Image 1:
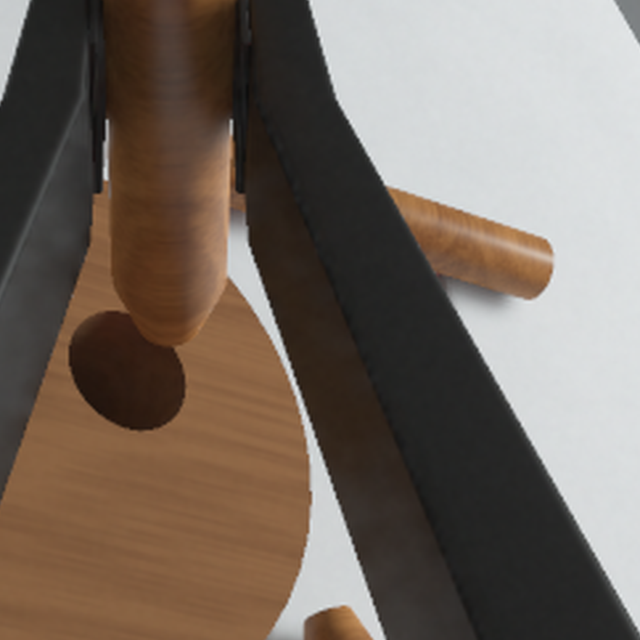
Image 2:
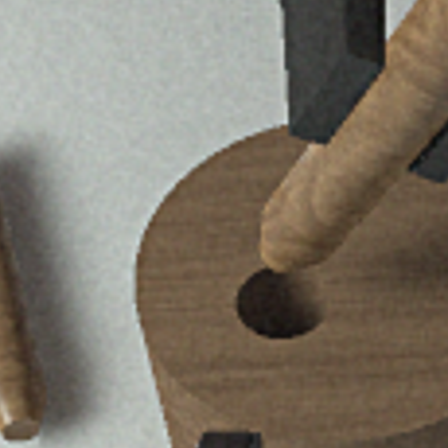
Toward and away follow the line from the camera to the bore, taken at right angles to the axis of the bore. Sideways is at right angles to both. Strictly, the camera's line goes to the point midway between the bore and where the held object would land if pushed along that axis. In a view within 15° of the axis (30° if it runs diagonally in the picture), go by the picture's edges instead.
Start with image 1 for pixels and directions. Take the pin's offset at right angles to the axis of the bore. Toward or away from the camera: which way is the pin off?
Toward the camera
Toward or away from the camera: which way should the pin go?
Away from the camera
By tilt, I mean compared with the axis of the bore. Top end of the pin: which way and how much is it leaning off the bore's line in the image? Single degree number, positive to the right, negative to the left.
-26°
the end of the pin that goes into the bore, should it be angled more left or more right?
left
